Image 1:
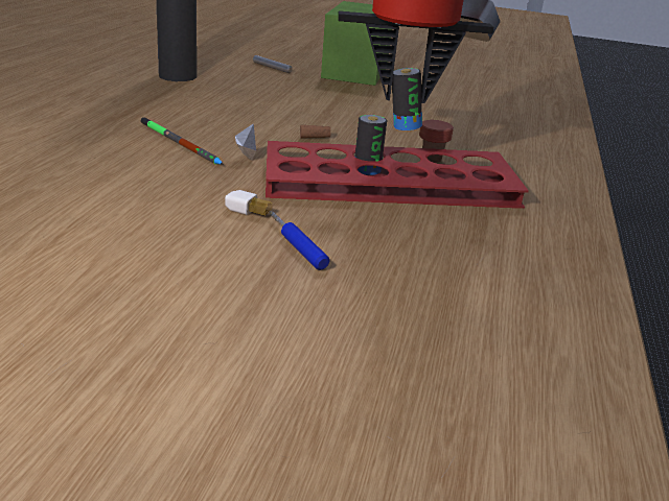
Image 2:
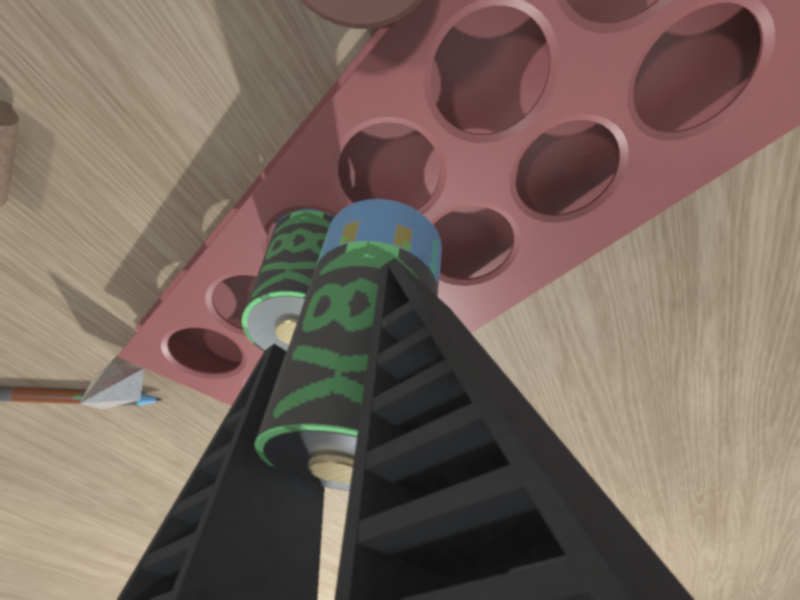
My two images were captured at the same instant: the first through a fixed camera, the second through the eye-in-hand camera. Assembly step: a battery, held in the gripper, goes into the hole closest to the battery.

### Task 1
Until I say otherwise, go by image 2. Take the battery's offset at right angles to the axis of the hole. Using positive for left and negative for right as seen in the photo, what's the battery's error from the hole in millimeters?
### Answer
+0.9 mm
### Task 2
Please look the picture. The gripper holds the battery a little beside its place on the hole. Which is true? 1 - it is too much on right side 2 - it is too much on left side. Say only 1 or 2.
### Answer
2
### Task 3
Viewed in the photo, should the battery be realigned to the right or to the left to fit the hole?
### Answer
Right
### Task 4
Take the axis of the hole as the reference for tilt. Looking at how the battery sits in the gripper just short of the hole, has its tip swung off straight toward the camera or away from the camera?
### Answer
Its tip has swung 7° toward the camera.
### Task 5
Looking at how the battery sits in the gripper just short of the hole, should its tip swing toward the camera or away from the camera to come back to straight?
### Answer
Its tip should swing 7° away from the camera.
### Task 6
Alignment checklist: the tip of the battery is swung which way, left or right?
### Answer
right
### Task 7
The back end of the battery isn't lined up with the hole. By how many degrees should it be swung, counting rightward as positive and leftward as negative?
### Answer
+7°
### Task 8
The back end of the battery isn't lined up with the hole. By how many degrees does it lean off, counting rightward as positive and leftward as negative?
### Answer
-7°
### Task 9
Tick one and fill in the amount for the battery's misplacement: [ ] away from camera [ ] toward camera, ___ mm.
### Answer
Away from camera, 2.0 mm
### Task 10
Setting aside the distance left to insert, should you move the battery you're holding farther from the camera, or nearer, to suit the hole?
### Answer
Nearer
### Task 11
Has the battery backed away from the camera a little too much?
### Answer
Yes
